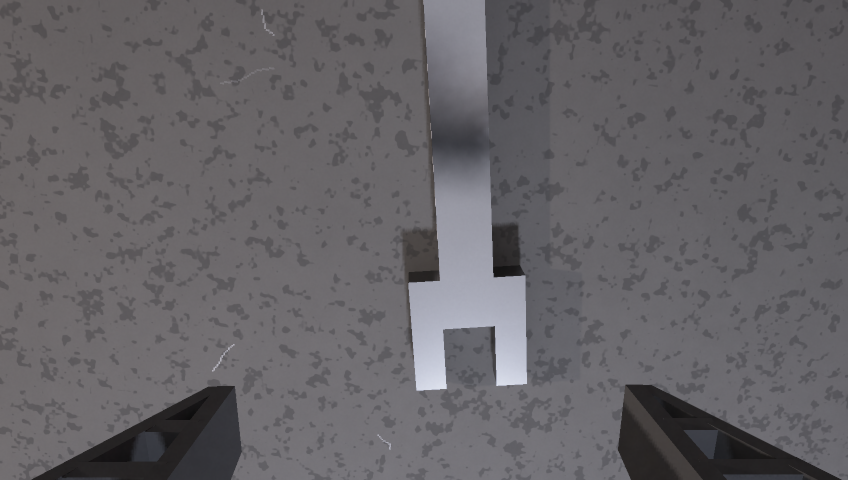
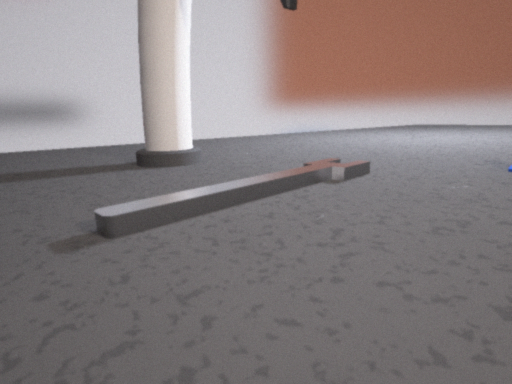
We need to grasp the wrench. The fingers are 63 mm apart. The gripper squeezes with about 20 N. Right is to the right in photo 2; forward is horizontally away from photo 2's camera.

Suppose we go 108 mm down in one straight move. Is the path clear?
Yes
